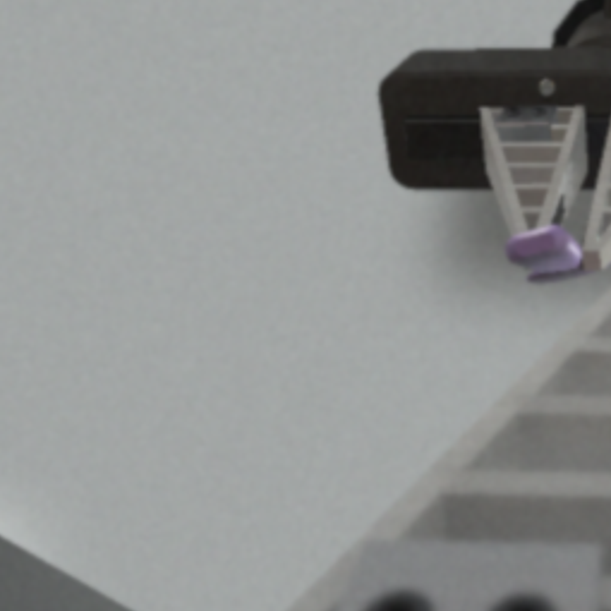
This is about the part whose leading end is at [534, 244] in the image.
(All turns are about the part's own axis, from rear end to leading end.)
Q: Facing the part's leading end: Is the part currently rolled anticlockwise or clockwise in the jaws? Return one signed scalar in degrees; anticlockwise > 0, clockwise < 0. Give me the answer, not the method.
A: 16

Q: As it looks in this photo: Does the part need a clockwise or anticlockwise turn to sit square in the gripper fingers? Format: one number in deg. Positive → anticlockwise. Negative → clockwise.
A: -16
